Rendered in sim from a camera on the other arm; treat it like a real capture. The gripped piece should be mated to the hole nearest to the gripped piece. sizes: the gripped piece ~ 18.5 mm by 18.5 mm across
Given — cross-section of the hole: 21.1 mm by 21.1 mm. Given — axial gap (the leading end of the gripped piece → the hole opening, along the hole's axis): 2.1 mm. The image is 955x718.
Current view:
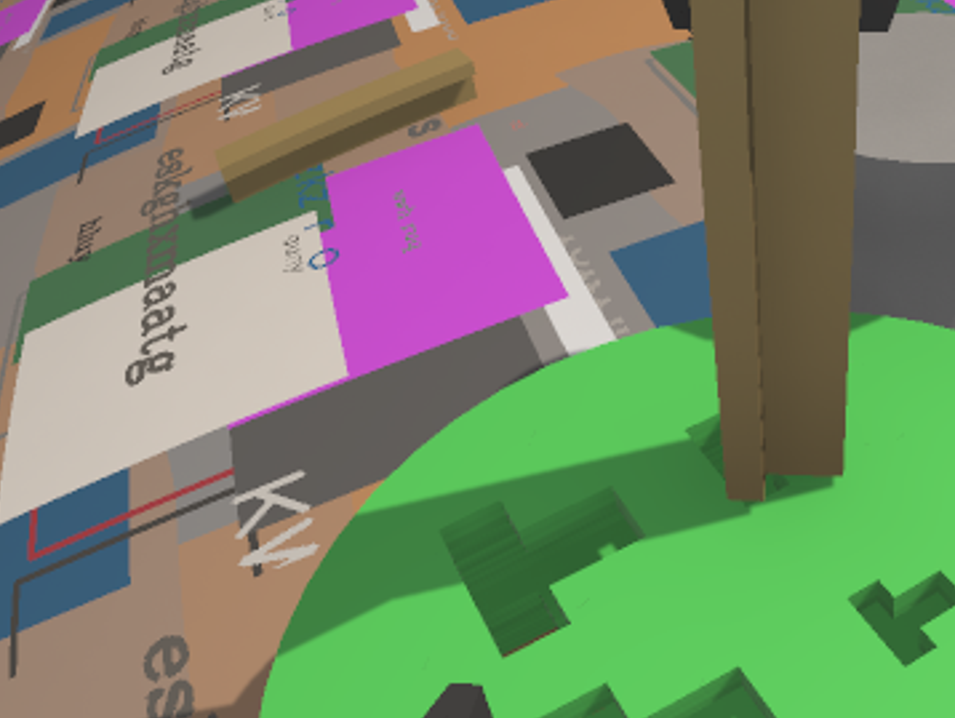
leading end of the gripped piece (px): (788, 459)
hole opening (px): (767, 440)
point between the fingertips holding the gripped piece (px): (781, 20)
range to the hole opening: 17.5 cm
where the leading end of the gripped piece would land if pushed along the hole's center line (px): (788, 467)
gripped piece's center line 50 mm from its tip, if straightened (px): (769, 208)

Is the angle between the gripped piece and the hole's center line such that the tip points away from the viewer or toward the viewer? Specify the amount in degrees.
toward, 1 deg

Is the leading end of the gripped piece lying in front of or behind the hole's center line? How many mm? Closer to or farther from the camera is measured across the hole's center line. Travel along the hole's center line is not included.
in front, 6.7 mm

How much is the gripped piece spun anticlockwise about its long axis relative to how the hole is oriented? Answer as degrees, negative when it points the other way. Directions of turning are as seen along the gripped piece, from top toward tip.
-37

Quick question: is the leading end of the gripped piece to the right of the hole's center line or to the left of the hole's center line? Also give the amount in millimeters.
right, 3.3 mm

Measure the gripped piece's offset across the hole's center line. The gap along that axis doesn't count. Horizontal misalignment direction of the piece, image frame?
right

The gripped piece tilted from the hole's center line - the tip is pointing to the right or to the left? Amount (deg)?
left, 2 deg

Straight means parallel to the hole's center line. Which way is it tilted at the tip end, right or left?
left
